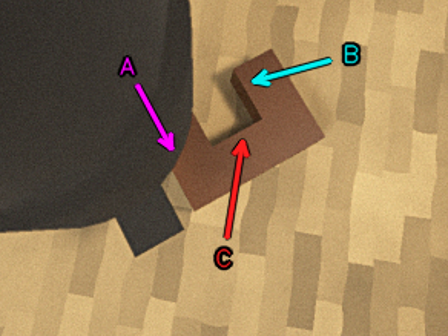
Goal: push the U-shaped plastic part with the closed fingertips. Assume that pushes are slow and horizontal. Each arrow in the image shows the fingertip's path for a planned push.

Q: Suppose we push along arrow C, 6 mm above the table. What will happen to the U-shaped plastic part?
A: It slides along with almost no turn.
